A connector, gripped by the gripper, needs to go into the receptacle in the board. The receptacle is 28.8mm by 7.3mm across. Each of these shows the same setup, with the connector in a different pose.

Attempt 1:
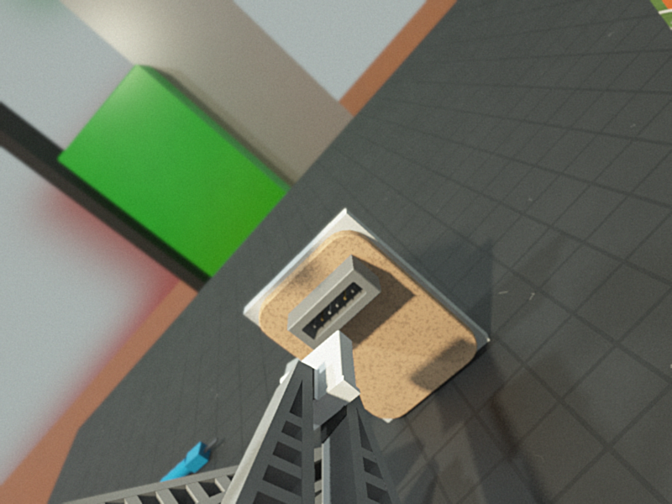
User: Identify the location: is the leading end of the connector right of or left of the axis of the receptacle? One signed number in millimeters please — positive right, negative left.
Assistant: -7
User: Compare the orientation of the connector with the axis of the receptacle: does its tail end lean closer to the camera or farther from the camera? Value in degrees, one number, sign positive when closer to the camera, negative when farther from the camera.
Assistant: 0
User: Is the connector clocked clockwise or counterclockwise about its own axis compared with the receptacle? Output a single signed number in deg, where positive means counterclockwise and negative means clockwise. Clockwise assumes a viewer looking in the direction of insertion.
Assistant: -2
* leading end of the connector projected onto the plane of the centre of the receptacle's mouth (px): [315, 319]
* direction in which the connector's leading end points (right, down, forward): [-0.03, -0.43, 0.90]

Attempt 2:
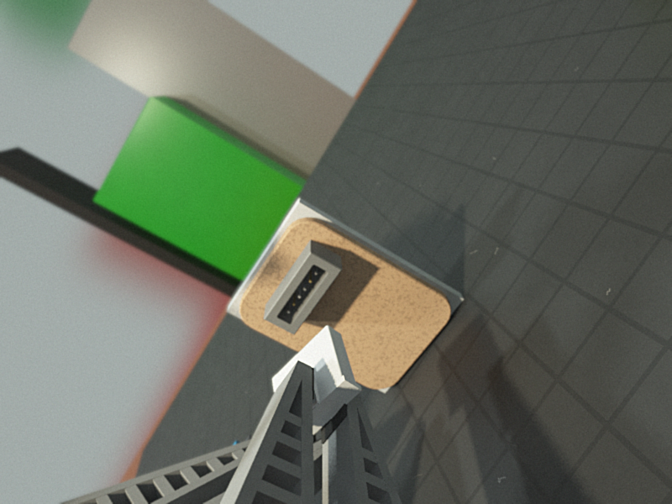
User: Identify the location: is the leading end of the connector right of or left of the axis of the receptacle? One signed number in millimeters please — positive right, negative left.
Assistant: +2
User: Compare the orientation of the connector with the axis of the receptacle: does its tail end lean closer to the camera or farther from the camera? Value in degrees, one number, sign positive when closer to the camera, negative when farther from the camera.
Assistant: -5
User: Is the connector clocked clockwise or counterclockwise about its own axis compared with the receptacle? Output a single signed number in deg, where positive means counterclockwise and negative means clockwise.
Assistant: -10
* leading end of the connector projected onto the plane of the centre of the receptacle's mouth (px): [307, 294]
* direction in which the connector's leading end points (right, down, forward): [-0.18, -0.50, 0.85]

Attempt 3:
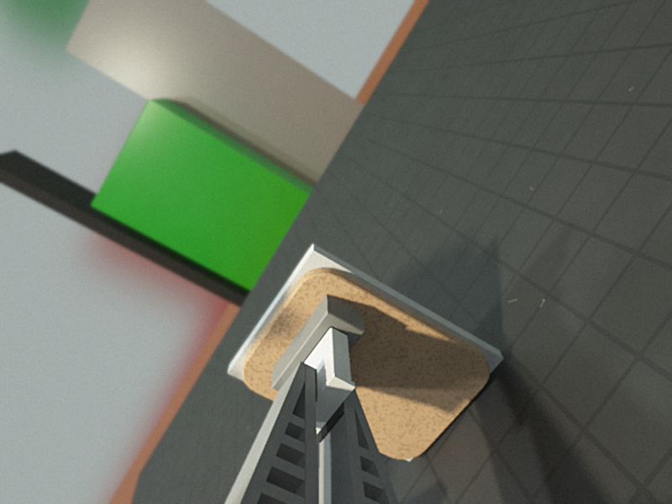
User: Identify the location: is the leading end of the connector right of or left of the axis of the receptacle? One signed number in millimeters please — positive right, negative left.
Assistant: 0
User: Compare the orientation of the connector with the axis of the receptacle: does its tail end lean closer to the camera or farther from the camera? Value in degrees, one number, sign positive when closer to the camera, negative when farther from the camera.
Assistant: 0
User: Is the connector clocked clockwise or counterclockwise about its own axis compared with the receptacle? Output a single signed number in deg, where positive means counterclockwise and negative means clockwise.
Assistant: 0
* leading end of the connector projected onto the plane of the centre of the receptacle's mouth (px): [316, 360]
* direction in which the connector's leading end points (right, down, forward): [-0.03, -0.43, 0.90]

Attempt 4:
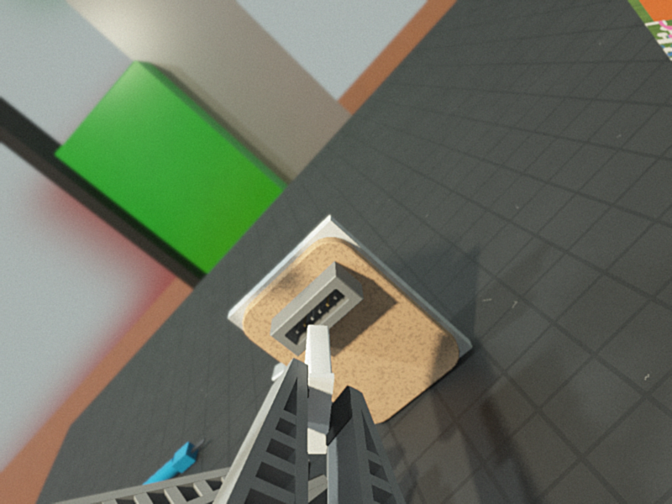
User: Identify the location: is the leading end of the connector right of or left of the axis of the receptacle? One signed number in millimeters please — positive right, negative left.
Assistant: 0
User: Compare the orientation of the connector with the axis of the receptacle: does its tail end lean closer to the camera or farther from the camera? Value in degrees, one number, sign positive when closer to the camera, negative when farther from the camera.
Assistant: -2
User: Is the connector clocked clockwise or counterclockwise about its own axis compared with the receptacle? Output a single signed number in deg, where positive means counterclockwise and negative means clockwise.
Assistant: +40
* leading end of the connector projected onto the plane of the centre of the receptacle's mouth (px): [315, 317]
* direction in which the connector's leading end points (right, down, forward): [-0.06, -0.46, 0.89]

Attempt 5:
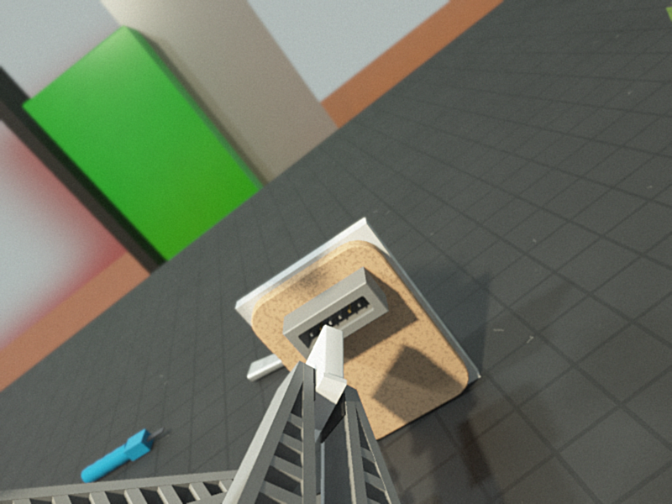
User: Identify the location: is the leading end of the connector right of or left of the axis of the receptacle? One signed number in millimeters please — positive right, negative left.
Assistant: -6
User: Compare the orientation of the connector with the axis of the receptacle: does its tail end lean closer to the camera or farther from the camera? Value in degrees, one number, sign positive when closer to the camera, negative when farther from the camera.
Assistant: -2
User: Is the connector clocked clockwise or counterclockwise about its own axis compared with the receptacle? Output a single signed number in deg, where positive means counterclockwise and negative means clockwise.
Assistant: +32
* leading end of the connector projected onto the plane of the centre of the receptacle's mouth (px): [318, 336]
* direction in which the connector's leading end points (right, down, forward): [0.00, -0.45, 0.89]

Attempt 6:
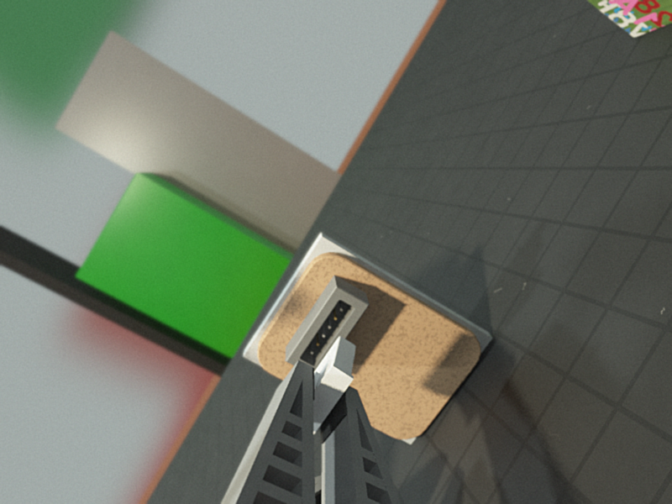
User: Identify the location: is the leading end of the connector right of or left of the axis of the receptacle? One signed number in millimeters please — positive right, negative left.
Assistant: -2
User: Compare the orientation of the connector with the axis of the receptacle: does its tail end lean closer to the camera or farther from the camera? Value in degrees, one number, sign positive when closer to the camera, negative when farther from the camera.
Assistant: +7
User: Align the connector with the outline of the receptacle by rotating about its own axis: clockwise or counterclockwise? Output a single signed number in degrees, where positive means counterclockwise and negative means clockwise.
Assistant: 0
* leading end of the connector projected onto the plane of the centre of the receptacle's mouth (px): [322, 341]
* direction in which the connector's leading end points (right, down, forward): [0.09, -0.21, 0.97]

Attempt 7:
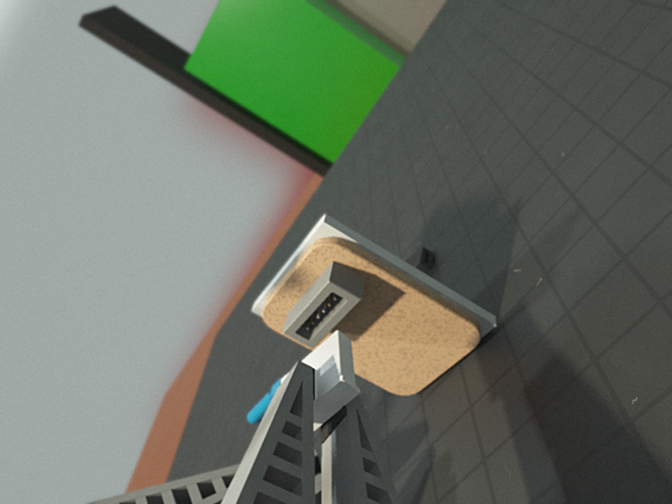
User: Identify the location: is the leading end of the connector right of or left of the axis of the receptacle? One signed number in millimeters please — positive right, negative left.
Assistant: +2
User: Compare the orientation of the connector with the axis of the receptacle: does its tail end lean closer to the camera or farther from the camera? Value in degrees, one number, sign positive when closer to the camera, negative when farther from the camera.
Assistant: +14
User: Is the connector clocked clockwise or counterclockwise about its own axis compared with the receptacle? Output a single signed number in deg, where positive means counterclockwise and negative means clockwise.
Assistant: -11
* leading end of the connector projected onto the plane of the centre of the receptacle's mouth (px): [328, 299]
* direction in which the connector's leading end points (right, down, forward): [-0.03, -0.43, 0.90]

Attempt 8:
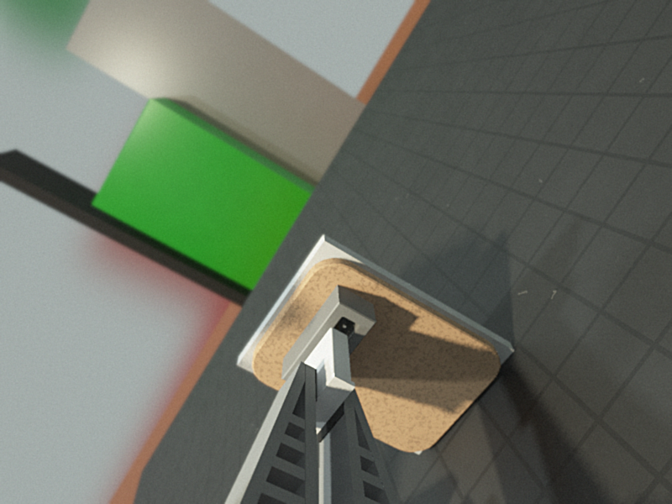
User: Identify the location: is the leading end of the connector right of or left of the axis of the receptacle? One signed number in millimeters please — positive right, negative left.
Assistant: -4
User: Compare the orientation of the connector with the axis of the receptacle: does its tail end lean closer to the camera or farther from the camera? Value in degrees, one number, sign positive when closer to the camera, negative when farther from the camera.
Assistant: 0
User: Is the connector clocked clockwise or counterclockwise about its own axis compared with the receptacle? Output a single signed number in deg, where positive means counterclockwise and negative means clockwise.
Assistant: 0
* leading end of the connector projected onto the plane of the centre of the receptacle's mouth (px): [316, 360]
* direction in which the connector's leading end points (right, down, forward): [-0.03, -0.43, 0.90]
